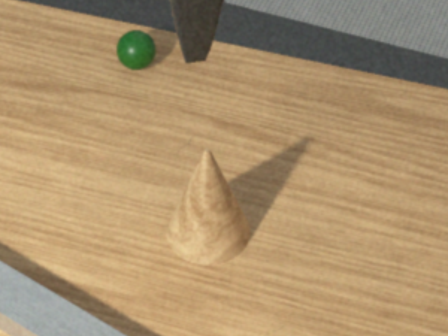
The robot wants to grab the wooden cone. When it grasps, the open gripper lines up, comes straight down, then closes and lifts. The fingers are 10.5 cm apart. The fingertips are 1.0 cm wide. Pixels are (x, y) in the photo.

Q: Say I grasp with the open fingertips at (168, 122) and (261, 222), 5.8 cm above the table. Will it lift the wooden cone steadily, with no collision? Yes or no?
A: Yes
